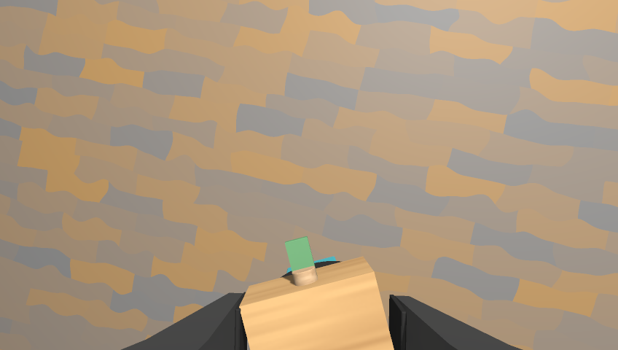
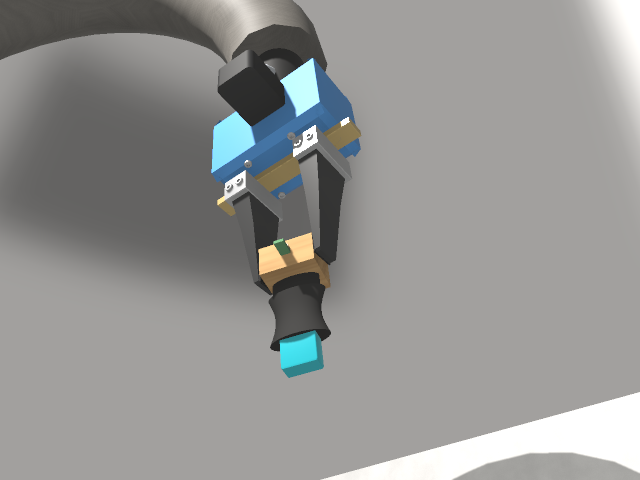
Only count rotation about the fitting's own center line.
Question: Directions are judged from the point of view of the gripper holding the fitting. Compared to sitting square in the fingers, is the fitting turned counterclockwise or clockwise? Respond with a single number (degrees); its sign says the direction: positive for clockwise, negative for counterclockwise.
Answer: -16
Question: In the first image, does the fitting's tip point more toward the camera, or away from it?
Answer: away
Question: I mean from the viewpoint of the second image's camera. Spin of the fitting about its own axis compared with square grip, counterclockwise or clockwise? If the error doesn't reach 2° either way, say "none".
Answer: clockwise
